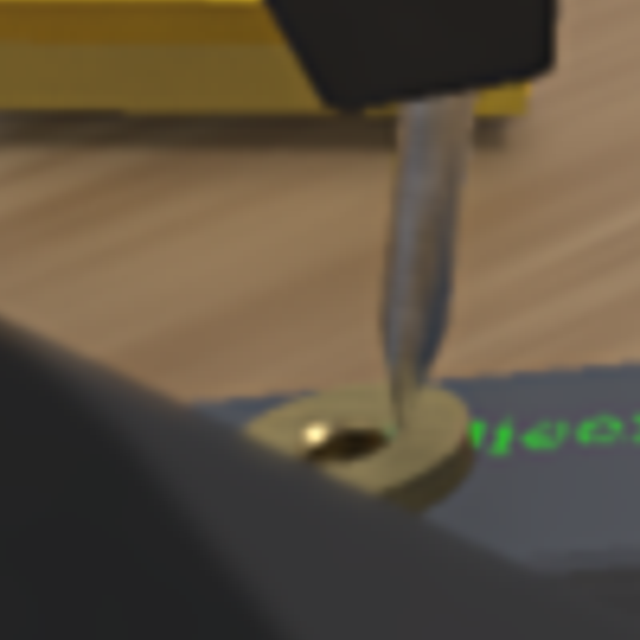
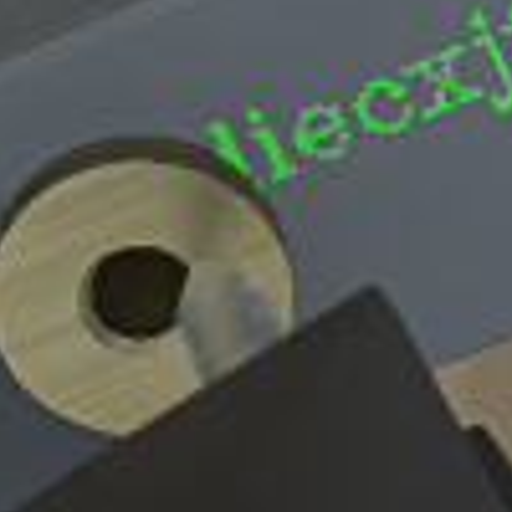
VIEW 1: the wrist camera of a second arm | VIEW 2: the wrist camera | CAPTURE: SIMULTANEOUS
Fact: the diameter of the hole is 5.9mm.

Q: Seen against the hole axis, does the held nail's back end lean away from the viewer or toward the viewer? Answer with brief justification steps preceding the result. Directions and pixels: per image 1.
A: If it were straight, the held nail would be seen about 64° from end-on
It's seen about 70° from end-on
Its back end leans 70 - 64 = 6° away from the viewer, so its tip points toward the viewer
So: away

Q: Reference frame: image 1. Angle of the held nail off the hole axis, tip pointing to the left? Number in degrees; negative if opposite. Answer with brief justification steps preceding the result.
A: Tip at (401, 427)
20 mm back along its center line: (432, 150)
If it were straight, that would be at (351, 164)
The difference has a component of 83.1 px to the right
At about 14.78 px/mm, that's 83.1 / 14.78 = 5.6 mm
Its back end leans asin(5.6 / 20) = 16° that way, so its tip points to the left
So: 16

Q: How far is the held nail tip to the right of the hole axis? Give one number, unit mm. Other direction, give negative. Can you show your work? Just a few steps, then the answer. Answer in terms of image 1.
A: Tip at (401, 427), hole at (344, 440)
Gap along the axis ≈ 0.3 mm
Pushed straight in, it lands at (402, 430)
Its miss has a component of 58.4 px to the right
Scale that way ≈ 14.54 px/mm
Offset = 58.4 / 14.54 = 4.0 mm
So: 4.0
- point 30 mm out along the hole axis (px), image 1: (265, 41)
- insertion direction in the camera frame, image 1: [0.13, 0.94, 0.30]
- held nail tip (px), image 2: (197, 266)
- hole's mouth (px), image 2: (140, 300)
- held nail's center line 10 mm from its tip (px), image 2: (232, 334)
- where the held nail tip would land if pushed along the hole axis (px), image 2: (197, 263)
